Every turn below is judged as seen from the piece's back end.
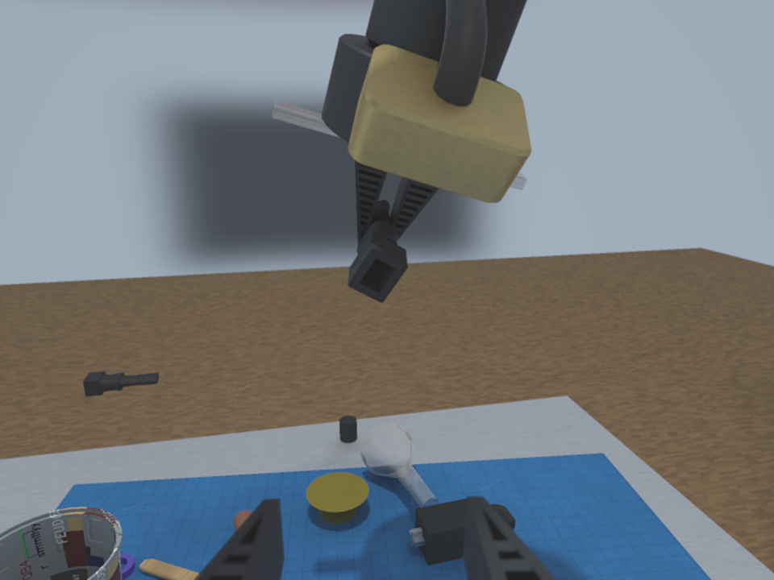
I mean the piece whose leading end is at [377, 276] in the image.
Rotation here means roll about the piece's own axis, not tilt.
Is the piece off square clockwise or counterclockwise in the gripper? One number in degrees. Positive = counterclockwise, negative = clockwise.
15
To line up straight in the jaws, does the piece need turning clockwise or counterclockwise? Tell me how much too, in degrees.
Clockwise, 15 deg
